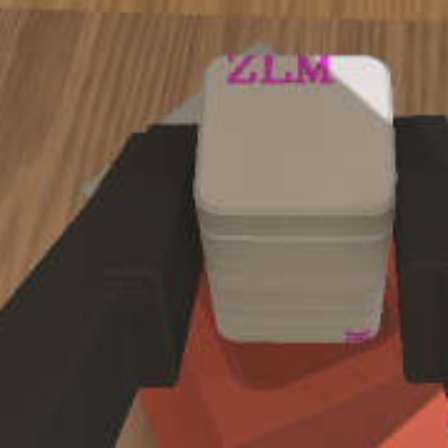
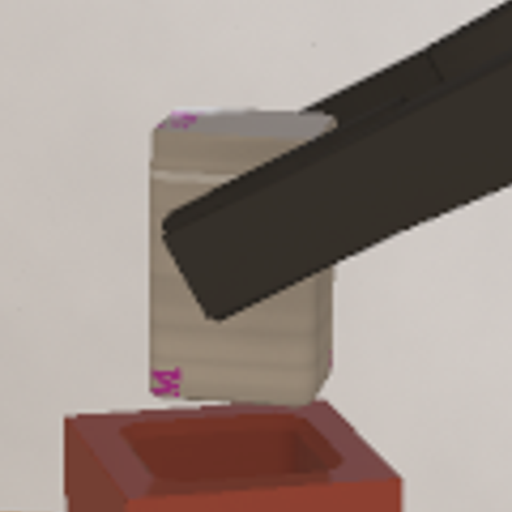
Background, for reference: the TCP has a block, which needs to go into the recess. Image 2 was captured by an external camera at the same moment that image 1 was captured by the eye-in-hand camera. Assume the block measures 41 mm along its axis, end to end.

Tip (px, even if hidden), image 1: (298, 272)
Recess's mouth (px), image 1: (294, 290)
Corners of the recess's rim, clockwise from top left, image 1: (192, 257), (333, 201), (401, 323), (251, 387)
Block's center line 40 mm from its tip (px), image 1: (296, 134)
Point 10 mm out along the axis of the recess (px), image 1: (289, 263)
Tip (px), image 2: (241, 384)
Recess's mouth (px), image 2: (230, 446)
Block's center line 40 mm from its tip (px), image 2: (245, 131)
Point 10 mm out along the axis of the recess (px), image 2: (230, 385)
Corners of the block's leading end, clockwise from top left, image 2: (177, 363), (329, 372), (307, 407), (149, 397)
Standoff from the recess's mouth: 9.8 mm
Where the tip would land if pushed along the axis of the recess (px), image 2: (241, 444)
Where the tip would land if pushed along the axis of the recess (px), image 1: (302, 298)

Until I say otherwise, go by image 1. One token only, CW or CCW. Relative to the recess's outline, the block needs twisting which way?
CCW

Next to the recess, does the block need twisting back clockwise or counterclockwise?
counterclockwise

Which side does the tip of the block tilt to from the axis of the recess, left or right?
Left

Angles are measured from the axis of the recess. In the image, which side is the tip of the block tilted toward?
Left

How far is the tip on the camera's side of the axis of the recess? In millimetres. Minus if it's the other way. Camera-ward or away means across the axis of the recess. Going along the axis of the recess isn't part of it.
1.7

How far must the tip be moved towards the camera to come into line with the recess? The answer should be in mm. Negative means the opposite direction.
-1.7

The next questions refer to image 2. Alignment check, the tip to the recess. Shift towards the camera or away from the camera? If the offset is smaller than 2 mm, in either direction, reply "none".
none

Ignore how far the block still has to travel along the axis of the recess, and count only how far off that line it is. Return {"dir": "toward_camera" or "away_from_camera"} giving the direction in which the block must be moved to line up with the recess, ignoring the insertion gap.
{"dir": "toward_camera"}
